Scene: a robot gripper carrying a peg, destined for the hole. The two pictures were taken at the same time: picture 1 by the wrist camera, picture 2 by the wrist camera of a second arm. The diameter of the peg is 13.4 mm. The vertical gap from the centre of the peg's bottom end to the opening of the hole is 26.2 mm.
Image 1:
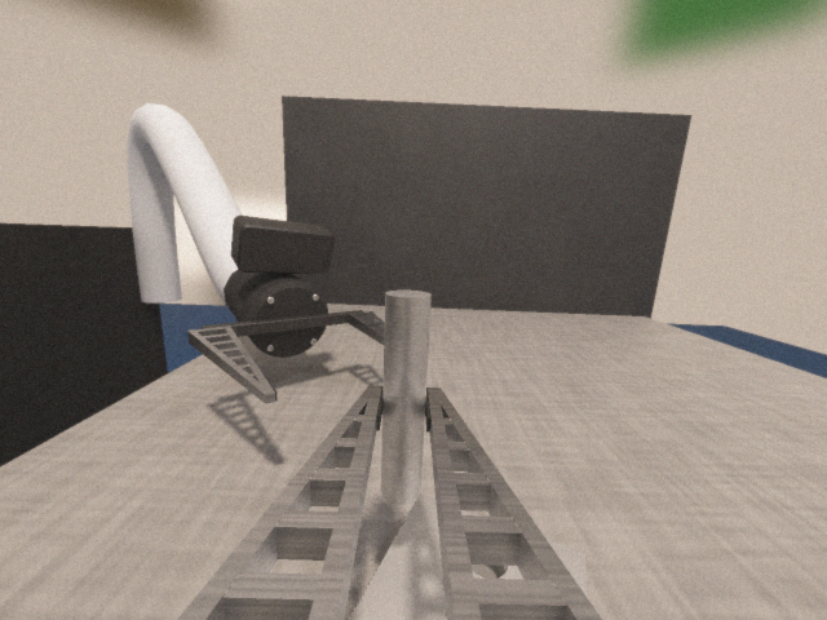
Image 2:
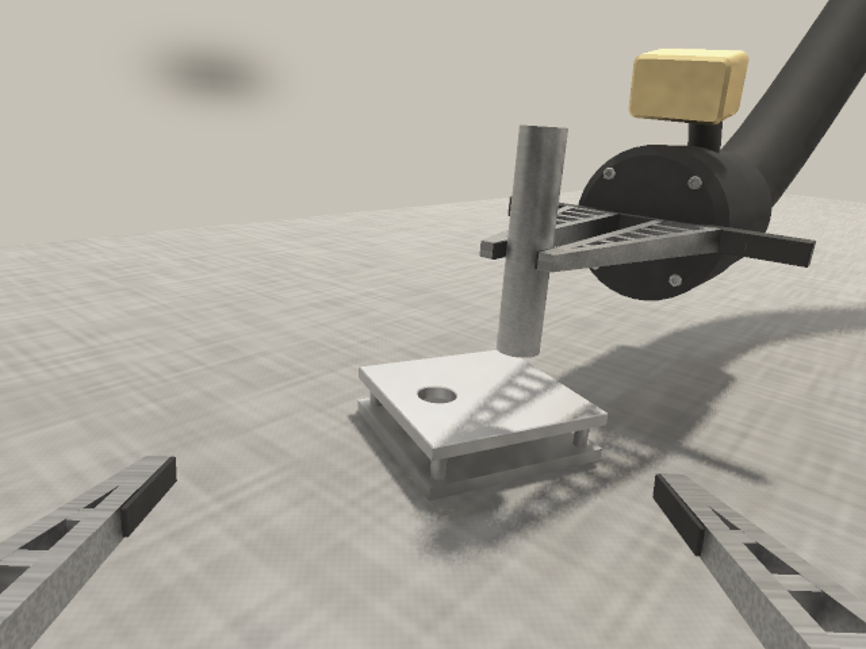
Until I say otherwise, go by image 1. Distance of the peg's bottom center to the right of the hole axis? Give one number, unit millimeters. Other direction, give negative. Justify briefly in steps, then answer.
Bottom at [400, 488], hole at [486, 558]
Gap along the axis ≈ 26.2 mm
Pushed straight in, it lands at [398, 553]
Its miss has a component of 88.8 px left
Scale that way ≈ 2.91 px/mm
Offset = 88.8 / 2.91 = 30.5 mm
So: -30.5
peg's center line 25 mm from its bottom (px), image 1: [403, 421]
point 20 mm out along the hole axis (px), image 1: [491, 509]
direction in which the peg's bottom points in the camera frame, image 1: [-0.04, 0.98, 0.21]
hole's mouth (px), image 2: [437, 394]
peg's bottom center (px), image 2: [517, 349]
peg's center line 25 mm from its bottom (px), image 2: [526, 271]
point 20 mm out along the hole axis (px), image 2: [440, 341]
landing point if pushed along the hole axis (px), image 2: [508, 425]
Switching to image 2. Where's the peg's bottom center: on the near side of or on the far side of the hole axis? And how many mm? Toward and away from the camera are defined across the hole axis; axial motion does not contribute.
17.8 mm to the near side
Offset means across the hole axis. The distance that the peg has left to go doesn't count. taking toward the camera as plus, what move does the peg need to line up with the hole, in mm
-17.8 mm
